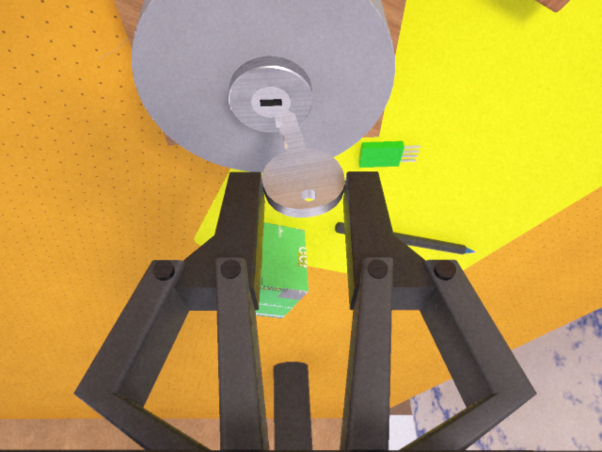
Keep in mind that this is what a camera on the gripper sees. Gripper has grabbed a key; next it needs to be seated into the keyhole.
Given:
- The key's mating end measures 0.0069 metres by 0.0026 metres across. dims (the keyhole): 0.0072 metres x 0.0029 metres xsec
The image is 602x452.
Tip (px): (282, 113)
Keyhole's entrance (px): (271, 102)
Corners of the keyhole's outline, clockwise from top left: (259, 99), (281, 98), (282, 105), (260, 106)
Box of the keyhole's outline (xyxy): [259, 98, 282, 106]
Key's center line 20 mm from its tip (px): (295, 155)
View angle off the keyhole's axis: 41°
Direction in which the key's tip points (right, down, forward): [-0.21, -0.77, 0.60]
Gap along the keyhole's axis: 5 mm
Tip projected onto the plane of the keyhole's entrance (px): (282, 103)
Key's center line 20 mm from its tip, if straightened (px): (284, 159)
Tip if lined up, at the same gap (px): (271, 112)
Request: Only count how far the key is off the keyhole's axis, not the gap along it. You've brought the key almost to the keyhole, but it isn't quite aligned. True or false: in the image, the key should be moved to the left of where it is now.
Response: True
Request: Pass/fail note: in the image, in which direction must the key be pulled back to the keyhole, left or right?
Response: Left
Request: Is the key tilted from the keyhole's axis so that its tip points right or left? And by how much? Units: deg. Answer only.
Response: 9° left
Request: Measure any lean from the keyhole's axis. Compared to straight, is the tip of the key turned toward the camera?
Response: No
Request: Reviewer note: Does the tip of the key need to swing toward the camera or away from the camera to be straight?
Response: The tip needs to swing 4° toward the camera.
